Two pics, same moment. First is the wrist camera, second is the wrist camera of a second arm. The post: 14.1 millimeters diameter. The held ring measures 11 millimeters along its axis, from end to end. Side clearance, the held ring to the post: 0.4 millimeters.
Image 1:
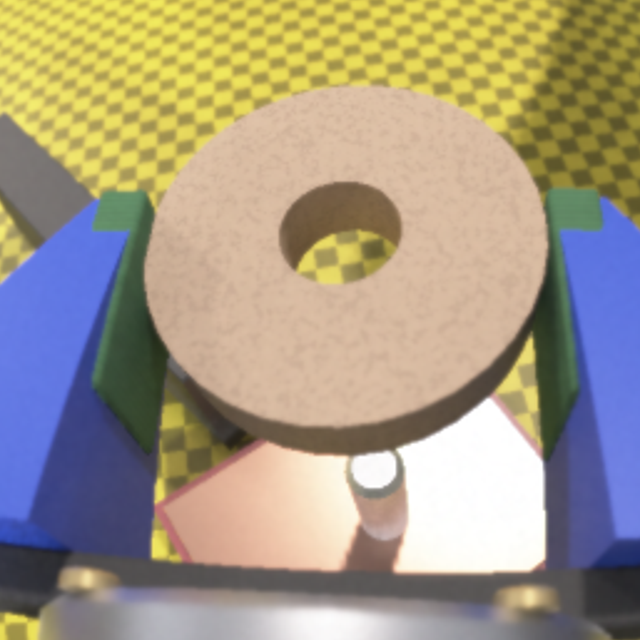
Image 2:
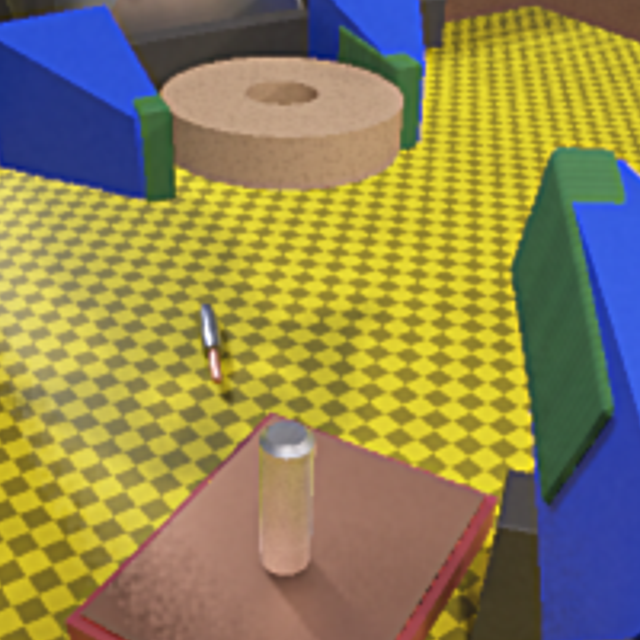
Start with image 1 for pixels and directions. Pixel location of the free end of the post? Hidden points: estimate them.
[374, 467]
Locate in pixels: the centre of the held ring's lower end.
[350, 277]
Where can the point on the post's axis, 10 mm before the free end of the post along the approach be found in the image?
[371, 452]
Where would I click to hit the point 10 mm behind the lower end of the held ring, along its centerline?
[340, 234]
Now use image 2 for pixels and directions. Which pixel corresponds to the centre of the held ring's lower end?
[281, 142]
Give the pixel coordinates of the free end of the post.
[287, 433]
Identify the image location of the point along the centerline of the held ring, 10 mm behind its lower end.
[282, 96]
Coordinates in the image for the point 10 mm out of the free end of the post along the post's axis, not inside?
[287, 402]
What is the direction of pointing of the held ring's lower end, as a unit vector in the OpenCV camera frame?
[-0.01, 0.86, 0.51]
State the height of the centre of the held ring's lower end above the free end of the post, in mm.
79 mm
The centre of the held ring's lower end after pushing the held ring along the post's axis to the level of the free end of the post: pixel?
[279, 436]
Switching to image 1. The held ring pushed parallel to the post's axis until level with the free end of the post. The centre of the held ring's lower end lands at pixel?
[384, 466]
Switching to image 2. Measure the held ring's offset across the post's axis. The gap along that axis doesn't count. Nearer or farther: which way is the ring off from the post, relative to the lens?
Nearer
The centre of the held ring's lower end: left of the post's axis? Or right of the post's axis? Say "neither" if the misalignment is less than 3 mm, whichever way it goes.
neither
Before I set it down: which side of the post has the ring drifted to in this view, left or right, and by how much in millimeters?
Left, 2 millimeters
